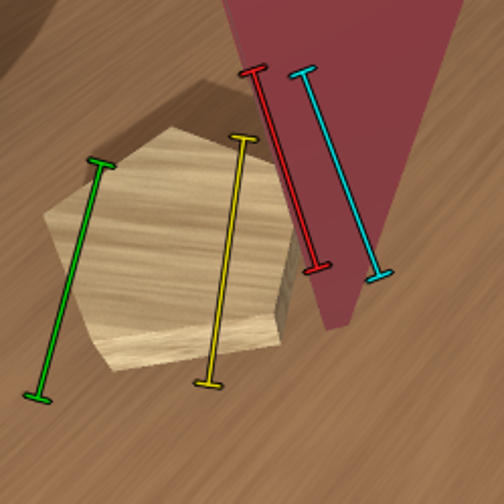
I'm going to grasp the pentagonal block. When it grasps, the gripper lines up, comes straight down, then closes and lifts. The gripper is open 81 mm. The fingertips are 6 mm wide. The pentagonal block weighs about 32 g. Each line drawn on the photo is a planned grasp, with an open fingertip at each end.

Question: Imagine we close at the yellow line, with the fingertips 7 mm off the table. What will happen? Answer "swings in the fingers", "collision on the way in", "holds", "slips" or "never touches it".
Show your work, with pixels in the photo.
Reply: Open fingertips: (208, 384) and (243, 138)
Way in: clear.
The fingers overlap it by 9 mm from their tips.
Width at the pads: 57 mm
Once gripped, the pads press on it about 20° from head-on.
Weight: about 32 g
Center of mass: (184, 246), 12 mm horizontally from the middle of where it's gripped
The pads can hold that.
Answer: holds
